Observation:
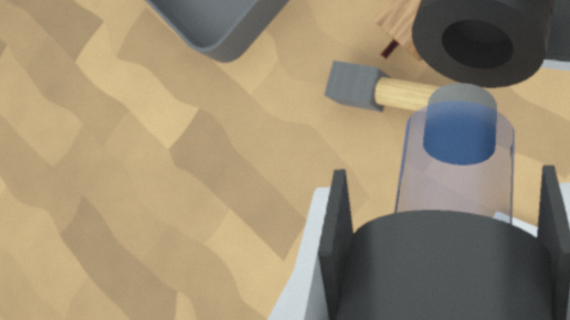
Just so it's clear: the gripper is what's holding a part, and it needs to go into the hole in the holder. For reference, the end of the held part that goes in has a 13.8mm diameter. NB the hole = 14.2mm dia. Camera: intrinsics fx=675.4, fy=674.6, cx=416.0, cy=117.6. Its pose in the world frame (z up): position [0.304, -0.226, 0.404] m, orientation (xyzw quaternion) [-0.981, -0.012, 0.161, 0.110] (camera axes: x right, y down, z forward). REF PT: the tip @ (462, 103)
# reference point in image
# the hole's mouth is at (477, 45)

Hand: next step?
Swing the part's back end 7.7 degrees left, pivoting on its tip. Shift the part 8.1 mm closer to the camera. Then guide it straight in.

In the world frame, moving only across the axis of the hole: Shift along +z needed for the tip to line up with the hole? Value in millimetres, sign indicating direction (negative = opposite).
7.0

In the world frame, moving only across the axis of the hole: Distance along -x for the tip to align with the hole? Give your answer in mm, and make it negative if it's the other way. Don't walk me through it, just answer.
-2.8

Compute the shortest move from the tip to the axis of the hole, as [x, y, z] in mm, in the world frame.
[2.8, 2.9, 7.0]

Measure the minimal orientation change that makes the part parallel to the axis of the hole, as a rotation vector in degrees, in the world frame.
[-2, -3, -7]

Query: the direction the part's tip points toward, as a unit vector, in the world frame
[-0.07, 0.92, -0.38]
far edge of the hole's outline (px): (471, 67)
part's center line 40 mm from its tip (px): (445, 299)
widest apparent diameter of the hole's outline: 73 px
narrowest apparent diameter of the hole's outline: 47 px
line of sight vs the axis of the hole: 49.5 degrees
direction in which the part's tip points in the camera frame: [0.11, -0.82, 0.57]
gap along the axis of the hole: 8.6 mm
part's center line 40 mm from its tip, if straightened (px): (413, 294)
